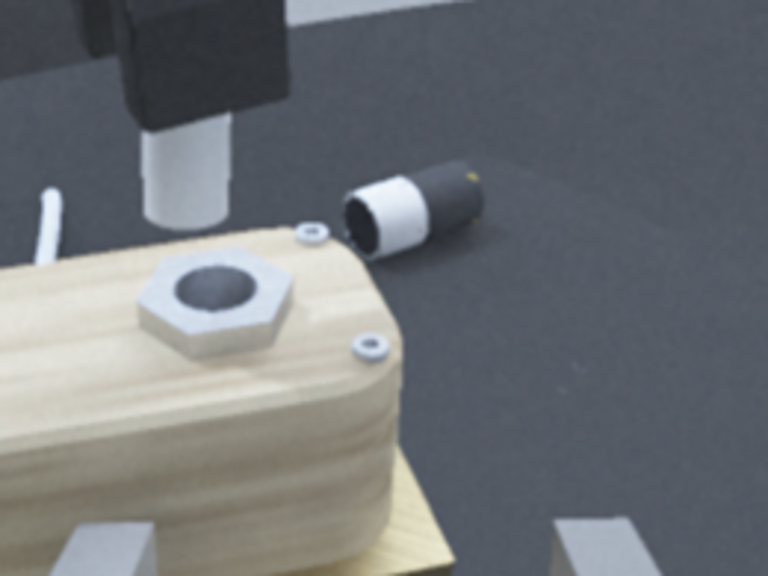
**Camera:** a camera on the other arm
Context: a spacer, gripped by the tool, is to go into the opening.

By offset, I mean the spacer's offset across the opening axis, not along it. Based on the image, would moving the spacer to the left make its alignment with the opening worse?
Yes
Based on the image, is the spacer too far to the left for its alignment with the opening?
Yes
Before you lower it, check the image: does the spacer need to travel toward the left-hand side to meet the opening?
No
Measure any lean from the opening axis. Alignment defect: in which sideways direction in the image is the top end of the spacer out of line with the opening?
Right
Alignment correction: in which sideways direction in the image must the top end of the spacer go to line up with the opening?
Left
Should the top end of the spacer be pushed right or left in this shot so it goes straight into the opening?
Left.
